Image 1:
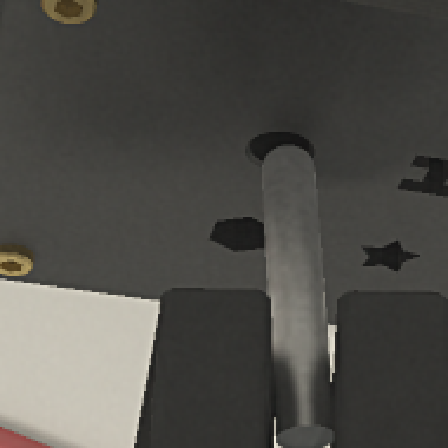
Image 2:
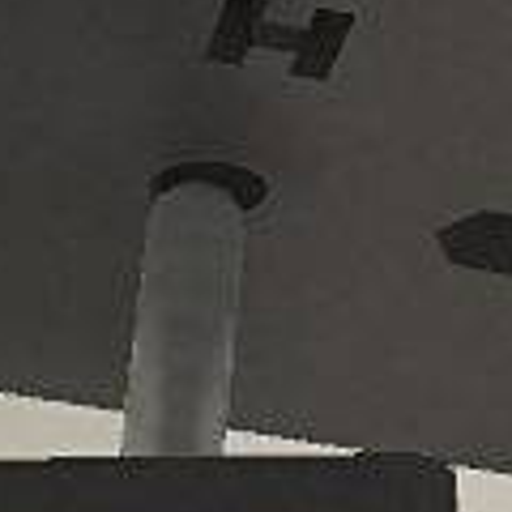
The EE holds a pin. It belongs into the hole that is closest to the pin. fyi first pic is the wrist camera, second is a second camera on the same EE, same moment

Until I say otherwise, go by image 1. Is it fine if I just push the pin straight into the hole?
Not yet. Swing the pin's tail end 4 degrees left, pivoting on its leading end. Move the pin 1 mm left and 1 mm away from the camera. Then guide it straight in.
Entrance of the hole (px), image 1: (280, 151)
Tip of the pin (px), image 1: (286, 149)
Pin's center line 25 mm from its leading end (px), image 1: (303, 396)
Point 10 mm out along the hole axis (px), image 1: (277, 243)
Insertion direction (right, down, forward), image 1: [0.01, -0.79, 0.61]
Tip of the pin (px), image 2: (200, 190)
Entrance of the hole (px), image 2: (212, 194)
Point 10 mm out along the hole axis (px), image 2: (196, 367)
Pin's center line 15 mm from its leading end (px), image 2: (172, 445)
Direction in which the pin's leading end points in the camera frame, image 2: [0.09, -0.79, 0.61]
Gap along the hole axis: 0 mm
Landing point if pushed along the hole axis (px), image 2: (200, 187)
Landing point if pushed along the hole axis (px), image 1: (286, 148)
